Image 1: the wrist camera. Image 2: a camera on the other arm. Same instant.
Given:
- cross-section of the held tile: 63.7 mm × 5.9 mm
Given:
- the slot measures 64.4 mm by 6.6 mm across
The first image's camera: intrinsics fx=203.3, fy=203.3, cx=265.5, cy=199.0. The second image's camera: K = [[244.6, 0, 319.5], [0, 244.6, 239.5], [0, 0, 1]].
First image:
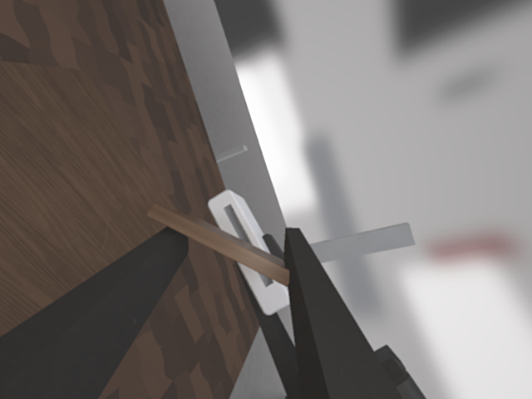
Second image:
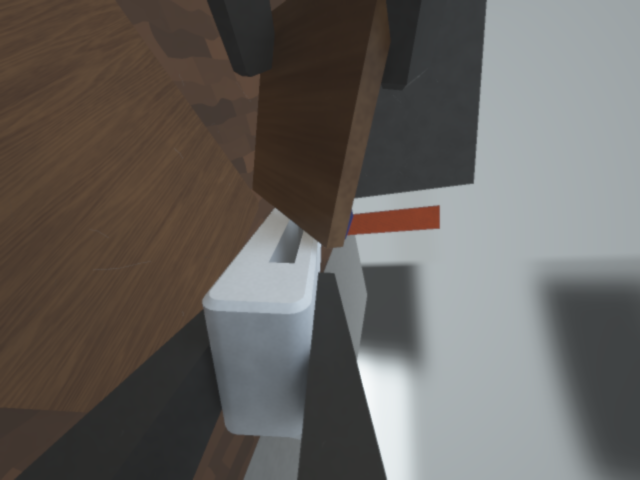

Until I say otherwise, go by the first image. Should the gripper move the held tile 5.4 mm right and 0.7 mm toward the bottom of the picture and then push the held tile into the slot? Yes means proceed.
No. Swing the held tile's tail end 7° left and 4° toward the bottom of the picture, pivoting on its leading end. Roll it 34° clockwise, as seen from its tail end. Then make that move, and push it straight in.
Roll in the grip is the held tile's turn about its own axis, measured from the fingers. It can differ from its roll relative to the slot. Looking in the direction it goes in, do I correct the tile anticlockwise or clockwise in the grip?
anticlockwise
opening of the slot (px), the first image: [247, 243]
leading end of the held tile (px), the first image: [239, 243]
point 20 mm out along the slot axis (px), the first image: [240, 246]
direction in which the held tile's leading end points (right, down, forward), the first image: [0.00, 0.21, 0.98]
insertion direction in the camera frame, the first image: [0.13, 0.14, 0.98]
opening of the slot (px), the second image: [297, 222]
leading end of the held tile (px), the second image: [286, 211]
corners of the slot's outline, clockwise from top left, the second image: [298, 202], [311, 202], [294, 263], [268, 262]
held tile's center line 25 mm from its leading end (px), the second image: [295, 142]
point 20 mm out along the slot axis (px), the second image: [296, 166]
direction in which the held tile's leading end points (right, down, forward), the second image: [-0.17, 0.91, 0.38]
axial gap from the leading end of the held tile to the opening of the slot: 3.1 mm
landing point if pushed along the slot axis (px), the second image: [287, 219]
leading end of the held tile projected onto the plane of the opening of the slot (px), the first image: [240, 242]
